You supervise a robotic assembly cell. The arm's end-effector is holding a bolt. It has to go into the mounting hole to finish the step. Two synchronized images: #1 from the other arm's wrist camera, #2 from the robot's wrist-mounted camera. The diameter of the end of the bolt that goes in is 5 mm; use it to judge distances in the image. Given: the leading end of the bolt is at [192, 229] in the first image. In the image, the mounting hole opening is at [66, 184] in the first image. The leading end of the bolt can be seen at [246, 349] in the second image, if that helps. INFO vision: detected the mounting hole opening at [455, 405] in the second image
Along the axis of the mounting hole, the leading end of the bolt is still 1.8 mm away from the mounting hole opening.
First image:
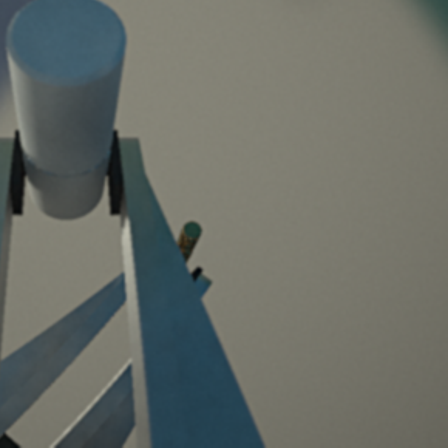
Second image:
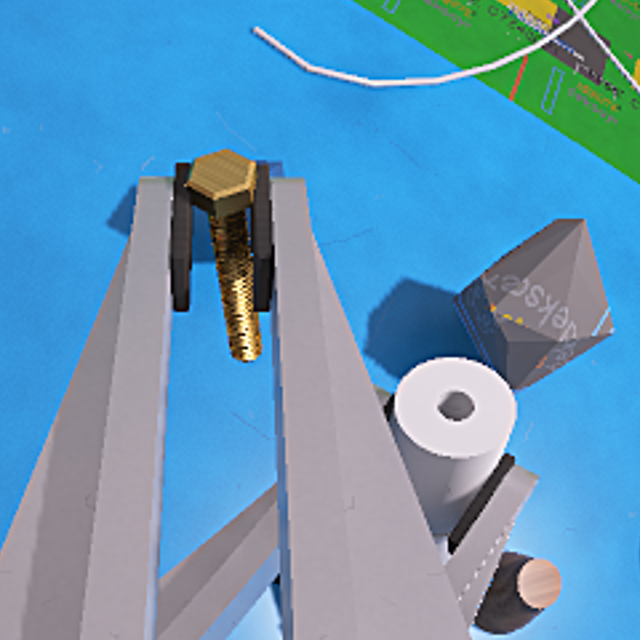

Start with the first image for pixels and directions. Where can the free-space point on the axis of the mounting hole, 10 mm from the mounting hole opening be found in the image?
[66, 200]
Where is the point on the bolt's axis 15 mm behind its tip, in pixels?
[182, 252]
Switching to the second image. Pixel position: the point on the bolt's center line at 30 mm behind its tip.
[226, 214]
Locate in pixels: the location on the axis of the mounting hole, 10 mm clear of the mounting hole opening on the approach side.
[467, 364]
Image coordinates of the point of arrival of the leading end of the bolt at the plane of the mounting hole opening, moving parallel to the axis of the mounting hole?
[246, 357]
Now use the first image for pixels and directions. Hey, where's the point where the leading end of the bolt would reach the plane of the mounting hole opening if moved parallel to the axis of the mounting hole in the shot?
[194, 227]
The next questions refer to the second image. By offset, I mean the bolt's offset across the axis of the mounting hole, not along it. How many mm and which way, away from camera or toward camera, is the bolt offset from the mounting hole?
4.4 mm away from the camera.
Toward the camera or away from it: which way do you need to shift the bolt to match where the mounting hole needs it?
Toward
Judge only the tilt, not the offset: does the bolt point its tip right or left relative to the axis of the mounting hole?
Right
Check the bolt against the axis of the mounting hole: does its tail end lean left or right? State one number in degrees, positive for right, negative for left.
-4
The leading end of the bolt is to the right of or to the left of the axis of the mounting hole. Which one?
Left
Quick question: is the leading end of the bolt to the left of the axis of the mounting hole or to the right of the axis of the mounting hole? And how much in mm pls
Left, 31.9 mm
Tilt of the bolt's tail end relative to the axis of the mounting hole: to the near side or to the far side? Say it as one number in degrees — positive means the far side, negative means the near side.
-4
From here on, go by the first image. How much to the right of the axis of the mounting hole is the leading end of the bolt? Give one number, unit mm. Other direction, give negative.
32.2
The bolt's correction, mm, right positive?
-32.2 mm
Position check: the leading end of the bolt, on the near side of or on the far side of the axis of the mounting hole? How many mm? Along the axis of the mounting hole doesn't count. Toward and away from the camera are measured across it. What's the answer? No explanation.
Near side, 1.5 mm
